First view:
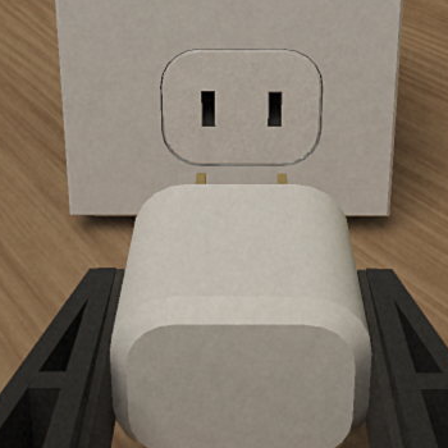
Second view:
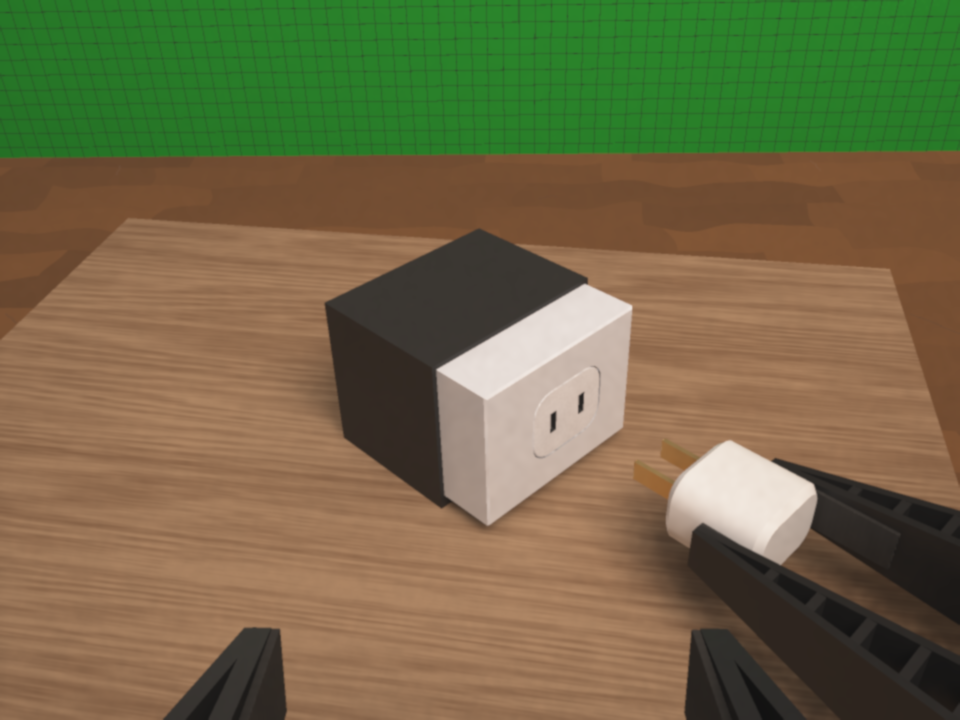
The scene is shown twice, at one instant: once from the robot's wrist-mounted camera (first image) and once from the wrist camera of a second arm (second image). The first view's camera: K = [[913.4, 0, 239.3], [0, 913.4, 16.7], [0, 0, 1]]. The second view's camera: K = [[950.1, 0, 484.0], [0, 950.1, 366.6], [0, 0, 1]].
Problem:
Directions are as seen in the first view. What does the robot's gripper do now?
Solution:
It's lined up and straight, so guide it straight in.
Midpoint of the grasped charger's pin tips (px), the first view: (241, 189)
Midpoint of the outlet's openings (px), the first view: (241, 109)
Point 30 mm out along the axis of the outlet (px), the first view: (241, 189)
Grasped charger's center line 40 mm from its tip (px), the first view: (240, 363)
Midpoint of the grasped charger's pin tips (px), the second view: (648, 457)
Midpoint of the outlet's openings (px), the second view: (567, 412)
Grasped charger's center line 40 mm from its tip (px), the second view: (772, 528)
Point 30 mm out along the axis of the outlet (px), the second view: (646, 457)
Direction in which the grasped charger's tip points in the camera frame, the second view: [-0.70, -0.41, 0.59]
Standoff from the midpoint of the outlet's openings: 31 mm
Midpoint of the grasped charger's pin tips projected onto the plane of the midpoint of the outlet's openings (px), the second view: (567, 411)
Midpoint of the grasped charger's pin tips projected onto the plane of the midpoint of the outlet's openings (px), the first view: (241, 107)
